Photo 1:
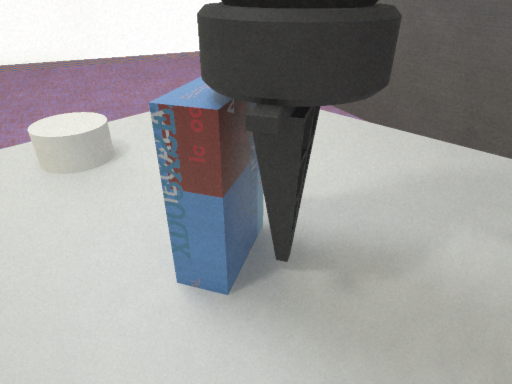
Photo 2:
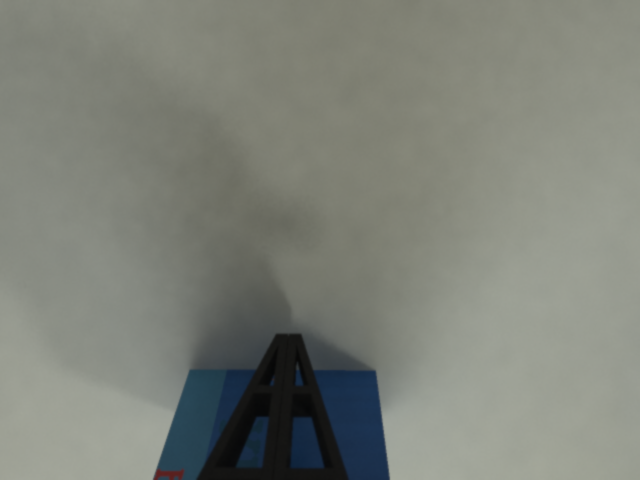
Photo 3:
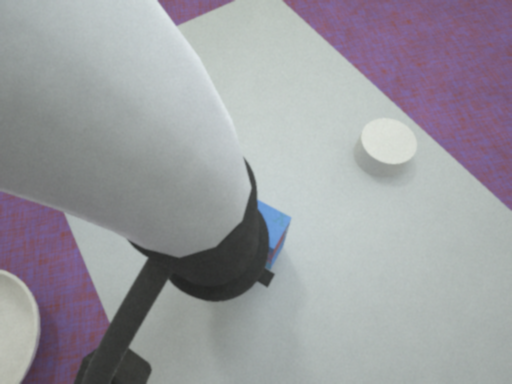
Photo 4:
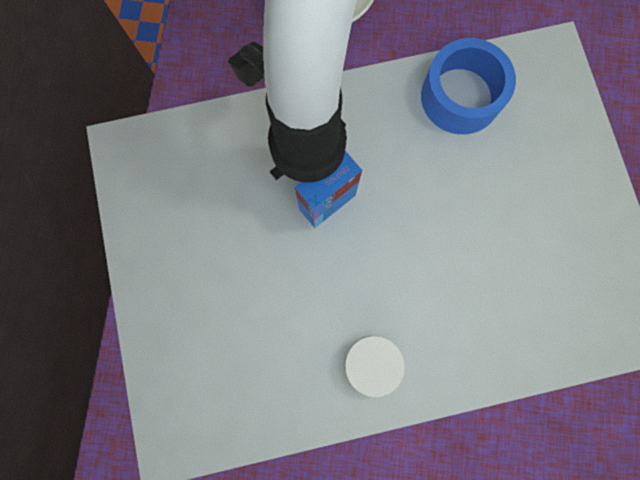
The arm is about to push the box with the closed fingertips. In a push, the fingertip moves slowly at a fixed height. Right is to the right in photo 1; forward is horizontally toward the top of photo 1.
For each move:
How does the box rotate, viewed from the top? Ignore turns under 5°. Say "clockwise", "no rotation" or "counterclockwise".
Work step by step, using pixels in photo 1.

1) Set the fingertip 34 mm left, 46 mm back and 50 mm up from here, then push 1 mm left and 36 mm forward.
Center of mass: (220, 179)
Path: (206, 235) to (214, 187)
Looking along the push, its line passes 1 mm left of the center of mass.
That leaves almost no lever to turn it.
Answer: no rotation
